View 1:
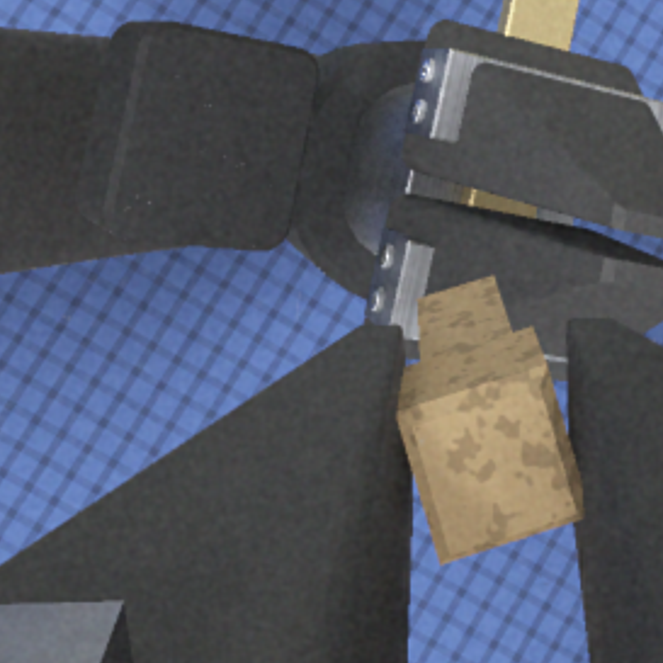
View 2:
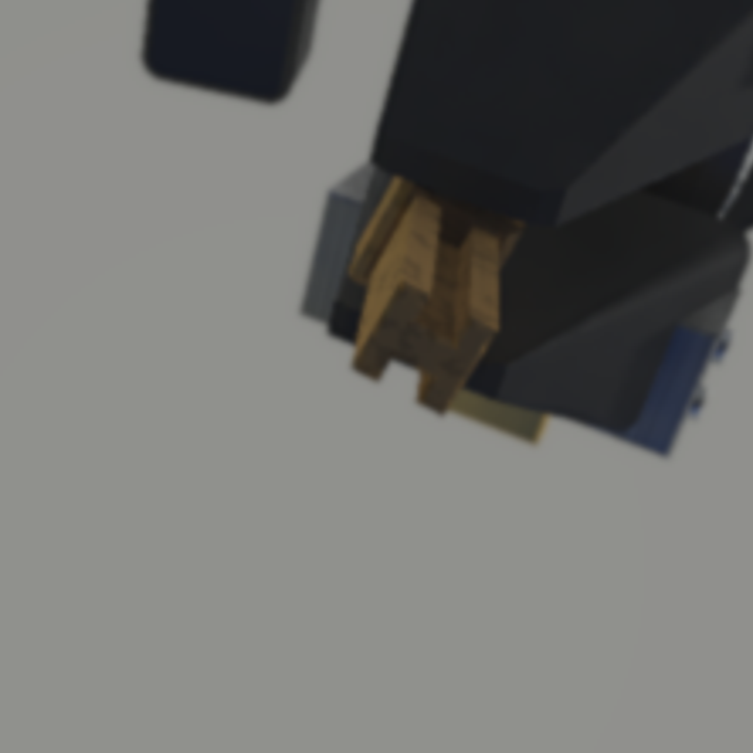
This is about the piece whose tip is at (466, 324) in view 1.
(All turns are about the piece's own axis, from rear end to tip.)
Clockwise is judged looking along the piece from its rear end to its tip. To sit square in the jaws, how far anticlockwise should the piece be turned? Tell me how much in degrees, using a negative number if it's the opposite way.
-14
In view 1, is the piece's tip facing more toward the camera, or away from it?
away
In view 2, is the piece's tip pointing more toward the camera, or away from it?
toward
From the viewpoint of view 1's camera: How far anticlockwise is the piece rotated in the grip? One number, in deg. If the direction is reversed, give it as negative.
14
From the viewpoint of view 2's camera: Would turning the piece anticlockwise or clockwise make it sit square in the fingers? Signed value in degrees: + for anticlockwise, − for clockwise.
14
